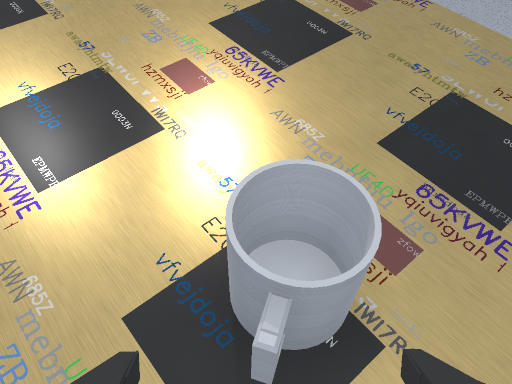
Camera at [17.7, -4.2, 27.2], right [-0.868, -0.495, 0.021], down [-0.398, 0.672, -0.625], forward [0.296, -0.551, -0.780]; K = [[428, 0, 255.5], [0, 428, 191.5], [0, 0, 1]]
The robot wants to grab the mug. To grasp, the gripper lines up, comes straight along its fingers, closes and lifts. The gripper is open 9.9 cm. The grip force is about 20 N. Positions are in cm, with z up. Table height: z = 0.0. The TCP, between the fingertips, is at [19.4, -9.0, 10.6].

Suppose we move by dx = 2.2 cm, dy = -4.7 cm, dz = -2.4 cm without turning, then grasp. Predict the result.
It slips out as the fingers close.

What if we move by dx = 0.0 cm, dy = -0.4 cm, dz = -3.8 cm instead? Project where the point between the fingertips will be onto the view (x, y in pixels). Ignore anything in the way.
[271, 381]

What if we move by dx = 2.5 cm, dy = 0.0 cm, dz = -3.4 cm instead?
[220, 358]
